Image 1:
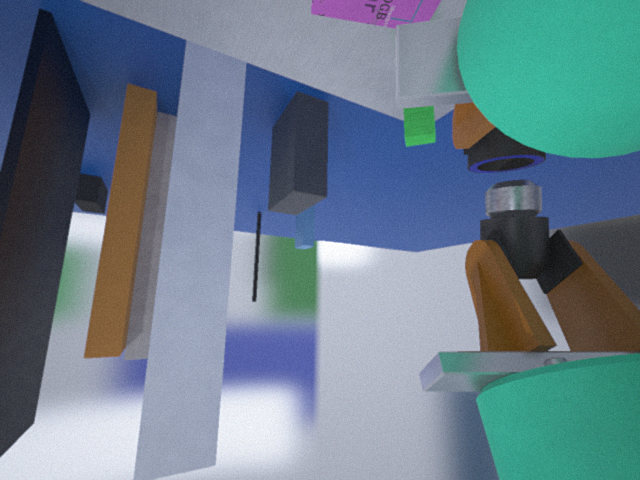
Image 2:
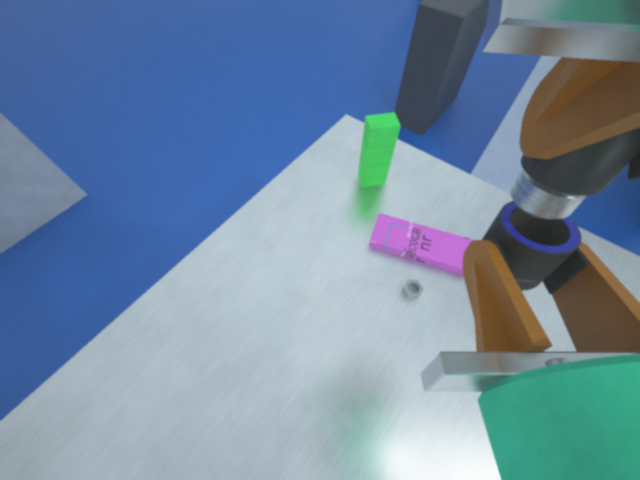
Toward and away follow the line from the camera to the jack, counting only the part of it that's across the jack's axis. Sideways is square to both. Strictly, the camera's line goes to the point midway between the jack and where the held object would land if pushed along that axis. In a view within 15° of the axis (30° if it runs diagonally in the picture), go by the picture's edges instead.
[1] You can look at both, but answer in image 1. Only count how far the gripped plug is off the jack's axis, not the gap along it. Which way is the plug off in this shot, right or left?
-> It's off to the right.

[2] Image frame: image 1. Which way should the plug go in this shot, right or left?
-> It should go left.

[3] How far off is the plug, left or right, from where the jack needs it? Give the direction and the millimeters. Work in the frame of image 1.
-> 2 mm right

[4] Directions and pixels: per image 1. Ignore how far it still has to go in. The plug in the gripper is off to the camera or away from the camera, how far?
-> Away from the camera, 4 mm.

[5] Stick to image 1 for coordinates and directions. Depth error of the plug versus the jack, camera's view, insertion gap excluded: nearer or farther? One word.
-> farther

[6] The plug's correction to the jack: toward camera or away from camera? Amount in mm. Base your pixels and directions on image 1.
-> Toward camera, 4 mm.
